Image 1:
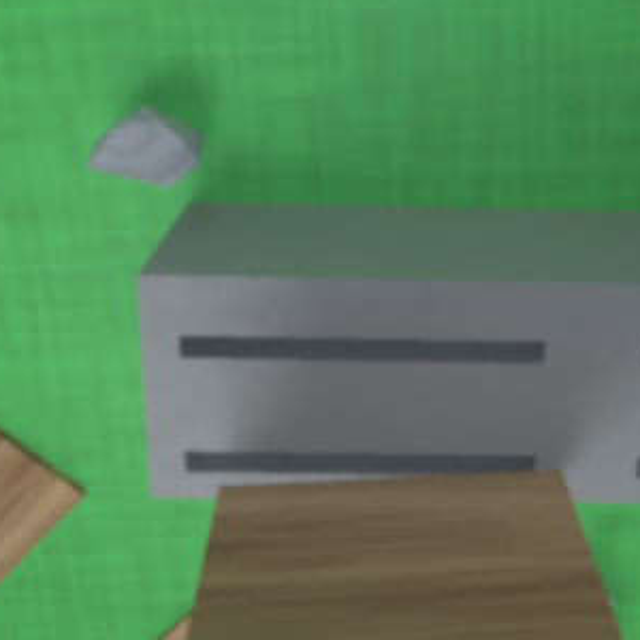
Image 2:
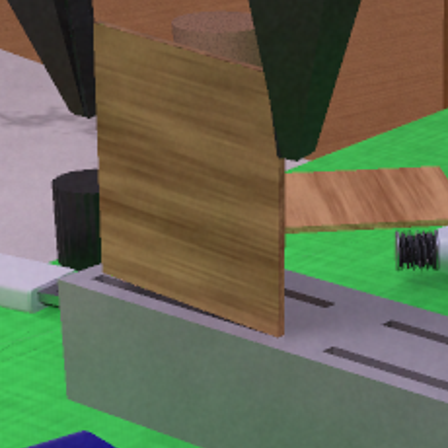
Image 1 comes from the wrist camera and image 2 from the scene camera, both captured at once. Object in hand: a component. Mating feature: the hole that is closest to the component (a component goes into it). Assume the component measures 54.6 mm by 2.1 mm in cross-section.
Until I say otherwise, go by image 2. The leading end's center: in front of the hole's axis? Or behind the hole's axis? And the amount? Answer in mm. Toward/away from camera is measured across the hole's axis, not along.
in front, 5.2 mm

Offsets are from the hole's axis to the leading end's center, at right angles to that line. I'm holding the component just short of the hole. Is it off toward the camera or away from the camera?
It's off toward the camera.

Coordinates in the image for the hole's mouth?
(181, 303)

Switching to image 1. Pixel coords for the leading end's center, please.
(393, 482)

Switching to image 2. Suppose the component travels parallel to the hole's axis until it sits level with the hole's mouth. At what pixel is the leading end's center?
(191, 310)

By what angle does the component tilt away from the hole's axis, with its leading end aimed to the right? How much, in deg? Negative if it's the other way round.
-2

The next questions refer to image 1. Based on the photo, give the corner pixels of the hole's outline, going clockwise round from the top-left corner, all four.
(184, 451), (535, 455), (534, 476), (185, 472)

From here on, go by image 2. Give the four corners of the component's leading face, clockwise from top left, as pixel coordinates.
(102, 273), (109, 271), (283, 335), (277, 338)

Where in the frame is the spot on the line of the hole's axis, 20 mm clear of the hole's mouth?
(176, 221)

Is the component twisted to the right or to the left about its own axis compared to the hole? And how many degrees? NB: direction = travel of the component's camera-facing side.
right, 1°

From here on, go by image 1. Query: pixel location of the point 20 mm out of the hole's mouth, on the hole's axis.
(354, 559)

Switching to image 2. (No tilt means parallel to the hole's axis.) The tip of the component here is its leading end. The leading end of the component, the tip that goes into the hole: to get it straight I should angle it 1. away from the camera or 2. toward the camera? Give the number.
2

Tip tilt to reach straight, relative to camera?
3° toward the camera.

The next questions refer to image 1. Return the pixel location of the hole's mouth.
(361, 463)

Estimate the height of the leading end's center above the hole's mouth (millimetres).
1.8 mm

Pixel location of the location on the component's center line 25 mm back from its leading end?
(402, 614)

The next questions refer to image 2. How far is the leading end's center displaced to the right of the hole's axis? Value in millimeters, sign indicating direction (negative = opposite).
+2.2

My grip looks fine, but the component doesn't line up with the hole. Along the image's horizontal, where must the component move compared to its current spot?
To the left of it.

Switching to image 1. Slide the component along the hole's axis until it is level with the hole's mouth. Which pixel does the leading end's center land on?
(393, 475)

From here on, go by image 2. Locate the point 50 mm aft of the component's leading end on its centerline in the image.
(187, 95)

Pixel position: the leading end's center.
(190, 303)
